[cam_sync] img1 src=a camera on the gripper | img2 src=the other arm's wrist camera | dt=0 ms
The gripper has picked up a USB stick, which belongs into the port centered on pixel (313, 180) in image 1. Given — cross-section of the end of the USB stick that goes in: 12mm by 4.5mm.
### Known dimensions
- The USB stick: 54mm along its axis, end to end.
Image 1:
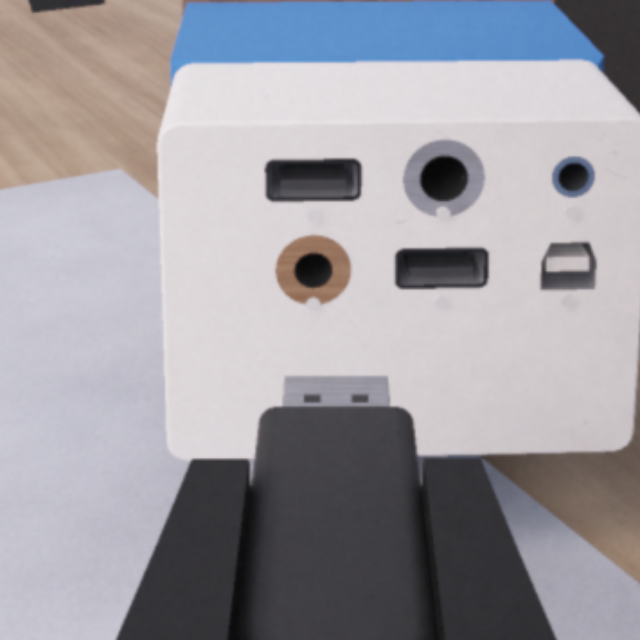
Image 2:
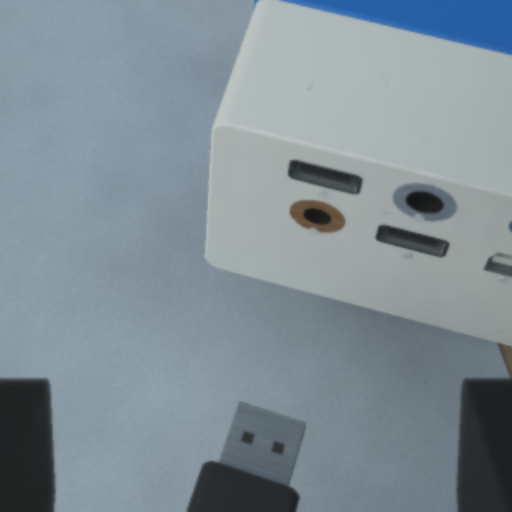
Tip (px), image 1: (336, 392)
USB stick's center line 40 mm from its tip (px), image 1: (336, 619)
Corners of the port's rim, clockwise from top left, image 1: (269, 164), (356, 163), (356, 196), (270, 197)
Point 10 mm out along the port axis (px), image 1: (315, 205)
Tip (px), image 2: (271, 416)
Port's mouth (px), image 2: (324, 177)
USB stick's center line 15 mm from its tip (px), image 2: (245, 502)
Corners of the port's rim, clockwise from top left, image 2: (293, 161), (359, 178), (355, 192), (291, 176)
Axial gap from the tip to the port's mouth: 42.9 mm
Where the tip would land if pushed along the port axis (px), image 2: (325, 208)
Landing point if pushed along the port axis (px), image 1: (322, 247)
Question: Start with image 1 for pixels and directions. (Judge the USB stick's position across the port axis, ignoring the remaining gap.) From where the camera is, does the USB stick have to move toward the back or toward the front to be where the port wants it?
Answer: front
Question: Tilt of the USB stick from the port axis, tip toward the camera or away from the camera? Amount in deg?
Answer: Away, 1°
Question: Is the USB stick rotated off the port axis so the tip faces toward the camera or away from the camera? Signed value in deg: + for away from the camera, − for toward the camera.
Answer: 1
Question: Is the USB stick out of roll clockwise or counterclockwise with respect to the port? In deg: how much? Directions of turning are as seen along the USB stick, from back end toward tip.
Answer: 0°
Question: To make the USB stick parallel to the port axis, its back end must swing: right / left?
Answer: Right
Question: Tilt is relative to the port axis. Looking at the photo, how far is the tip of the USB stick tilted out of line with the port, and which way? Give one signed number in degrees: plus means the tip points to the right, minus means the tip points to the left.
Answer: 3°
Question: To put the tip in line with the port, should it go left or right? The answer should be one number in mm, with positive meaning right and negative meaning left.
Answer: -0.4
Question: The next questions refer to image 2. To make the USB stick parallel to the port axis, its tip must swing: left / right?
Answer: Left
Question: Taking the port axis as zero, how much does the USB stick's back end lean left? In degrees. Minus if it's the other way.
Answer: 3
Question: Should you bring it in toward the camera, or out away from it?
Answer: In toward the camera
